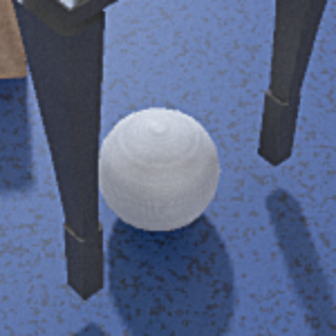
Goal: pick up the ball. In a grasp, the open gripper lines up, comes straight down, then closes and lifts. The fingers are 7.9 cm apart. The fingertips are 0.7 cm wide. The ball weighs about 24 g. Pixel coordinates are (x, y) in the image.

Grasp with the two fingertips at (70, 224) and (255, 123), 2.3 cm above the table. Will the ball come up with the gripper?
Yes.
